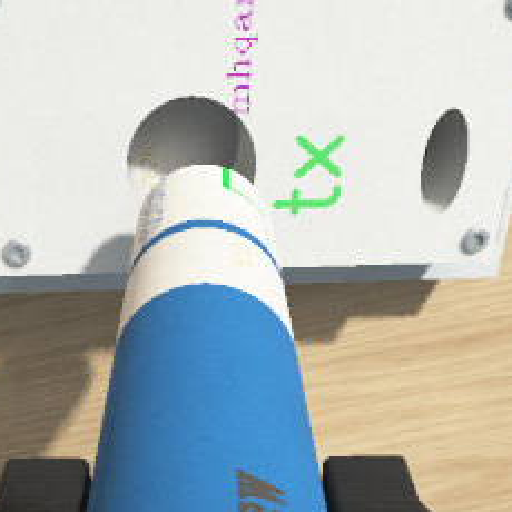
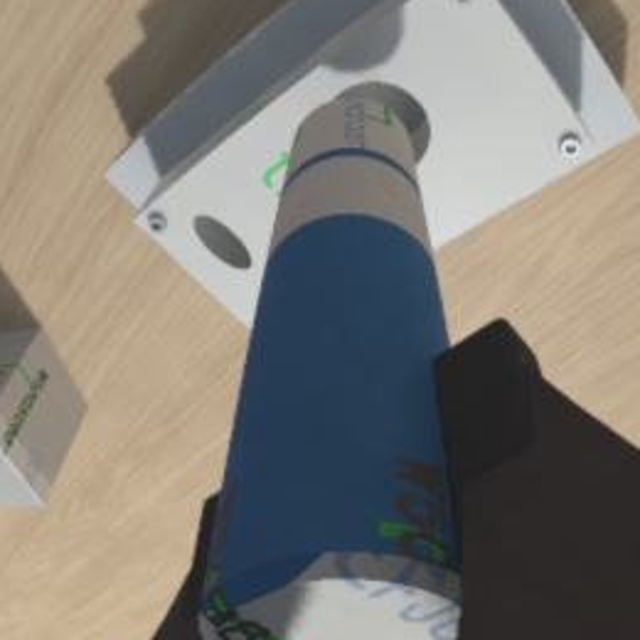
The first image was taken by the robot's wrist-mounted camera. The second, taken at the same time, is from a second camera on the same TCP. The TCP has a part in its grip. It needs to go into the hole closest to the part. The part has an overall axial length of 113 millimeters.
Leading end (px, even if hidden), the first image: (204, 232)
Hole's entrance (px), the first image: (192, 167)
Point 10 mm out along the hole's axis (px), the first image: (197, 181)
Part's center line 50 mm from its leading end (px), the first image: (205, 348)
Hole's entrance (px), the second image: (375, 132)
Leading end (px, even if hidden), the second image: (351, 151)
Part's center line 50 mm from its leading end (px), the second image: (350, 267)
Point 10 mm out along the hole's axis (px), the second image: (372, 149)
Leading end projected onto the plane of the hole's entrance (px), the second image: (359, 114)
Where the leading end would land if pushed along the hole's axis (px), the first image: (192, 197)
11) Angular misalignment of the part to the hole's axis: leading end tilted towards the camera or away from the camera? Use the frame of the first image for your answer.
Away
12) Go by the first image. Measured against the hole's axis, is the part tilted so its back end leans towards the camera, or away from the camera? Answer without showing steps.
Towards
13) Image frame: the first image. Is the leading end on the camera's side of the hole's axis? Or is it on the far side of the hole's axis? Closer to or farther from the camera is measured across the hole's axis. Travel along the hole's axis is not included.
Far side
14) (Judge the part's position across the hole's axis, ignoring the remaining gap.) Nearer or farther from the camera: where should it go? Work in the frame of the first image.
nearer
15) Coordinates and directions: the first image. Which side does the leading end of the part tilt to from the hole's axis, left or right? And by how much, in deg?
Right, 6°
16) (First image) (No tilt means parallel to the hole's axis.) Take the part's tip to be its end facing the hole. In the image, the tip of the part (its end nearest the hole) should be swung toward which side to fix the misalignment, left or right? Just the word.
left
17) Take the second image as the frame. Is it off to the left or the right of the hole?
left
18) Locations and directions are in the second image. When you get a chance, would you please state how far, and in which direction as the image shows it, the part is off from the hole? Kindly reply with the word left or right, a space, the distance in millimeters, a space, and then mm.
left 5 mm
